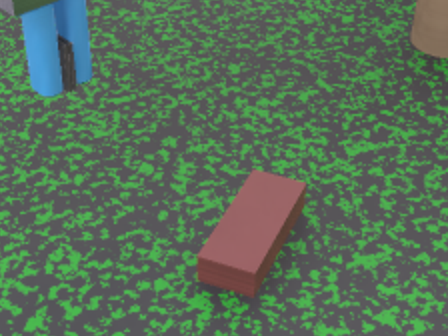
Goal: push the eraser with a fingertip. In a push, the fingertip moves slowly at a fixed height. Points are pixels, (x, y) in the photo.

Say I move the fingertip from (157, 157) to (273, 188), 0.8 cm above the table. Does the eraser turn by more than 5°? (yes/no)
yes
